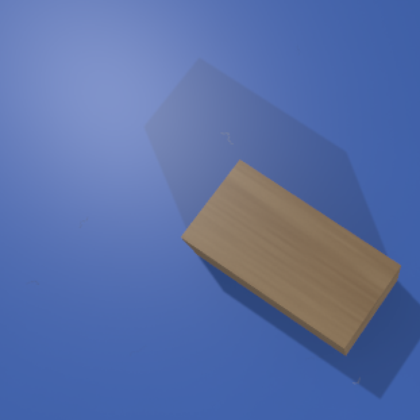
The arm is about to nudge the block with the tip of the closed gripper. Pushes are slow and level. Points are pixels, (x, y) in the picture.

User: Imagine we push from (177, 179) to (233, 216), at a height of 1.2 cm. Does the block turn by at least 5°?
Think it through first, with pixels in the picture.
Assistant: In the picture, it goes mostly right.
The center of mass is at (293, 259).
The push's line passes through the center of mass.
Pushing right, through the center of mass, slides it with almost no turn.
Answer: No
